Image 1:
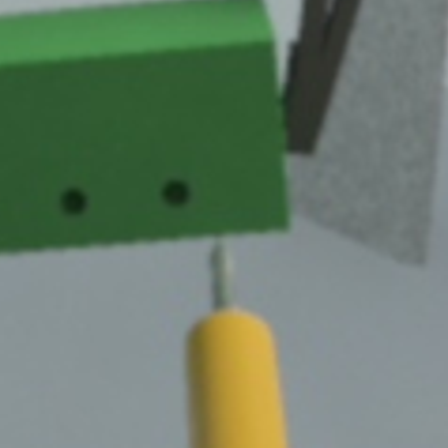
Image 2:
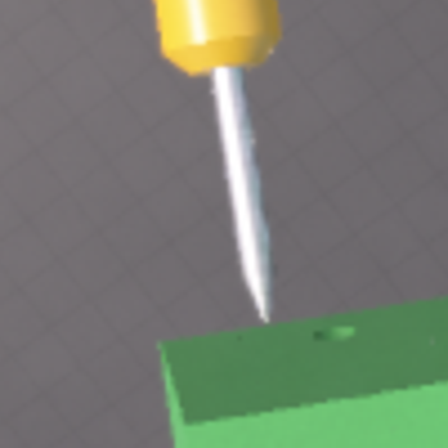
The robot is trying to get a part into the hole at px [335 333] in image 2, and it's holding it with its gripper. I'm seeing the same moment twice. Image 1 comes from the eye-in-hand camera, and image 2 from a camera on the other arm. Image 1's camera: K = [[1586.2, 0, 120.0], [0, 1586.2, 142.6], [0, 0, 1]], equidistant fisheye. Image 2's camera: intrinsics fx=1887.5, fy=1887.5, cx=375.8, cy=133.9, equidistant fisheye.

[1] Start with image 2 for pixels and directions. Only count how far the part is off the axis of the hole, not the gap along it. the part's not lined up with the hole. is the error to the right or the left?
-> to the left

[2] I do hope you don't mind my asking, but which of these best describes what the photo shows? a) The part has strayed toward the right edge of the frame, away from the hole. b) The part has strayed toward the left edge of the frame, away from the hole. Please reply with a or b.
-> b

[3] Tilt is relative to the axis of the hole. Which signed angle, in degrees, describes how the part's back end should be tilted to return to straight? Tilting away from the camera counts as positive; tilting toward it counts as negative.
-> -12.3°

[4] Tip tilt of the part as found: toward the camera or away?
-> As found, the tip is tilted 12.3° toward the camera.

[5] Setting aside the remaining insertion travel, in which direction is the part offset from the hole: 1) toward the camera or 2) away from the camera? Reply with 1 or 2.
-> 2

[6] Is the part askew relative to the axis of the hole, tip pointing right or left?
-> right

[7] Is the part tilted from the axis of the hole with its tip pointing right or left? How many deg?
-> right, 1.7°
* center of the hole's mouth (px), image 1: [176, 193]
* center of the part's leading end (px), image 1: [218, 239]
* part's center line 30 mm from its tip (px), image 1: [231, 383]
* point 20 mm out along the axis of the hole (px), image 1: [176, 247]
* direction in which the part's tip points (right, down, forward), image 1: [0.01, -0.47, 0.88]
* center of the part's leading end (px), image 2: [266, 321]
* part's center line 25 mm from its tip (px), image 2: [219, 22]
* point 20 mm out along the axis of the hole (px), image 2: [303, 84]
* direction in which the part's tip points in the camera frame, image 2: [0.16, 0.99, -0.06]
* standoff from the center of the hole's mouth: 0.2 mm
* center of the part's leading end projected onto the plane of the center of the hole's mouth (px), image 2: [267, 324]
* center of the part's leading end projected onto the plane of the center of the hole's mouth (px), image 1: [218, 239]

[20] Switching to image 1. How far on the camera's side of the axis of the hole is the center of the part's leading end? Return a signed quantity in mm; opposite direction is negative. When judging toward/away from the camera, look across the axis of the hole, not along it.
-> -6.2

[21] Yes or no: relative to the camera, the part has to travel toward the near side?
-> Yes

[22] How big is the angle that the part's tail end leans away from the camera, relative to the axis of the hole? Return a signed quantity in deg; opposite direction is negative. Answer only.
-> 12.3

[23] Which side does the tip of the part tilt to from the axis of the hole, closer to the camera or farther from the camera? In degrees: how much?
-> closer, 12.3°
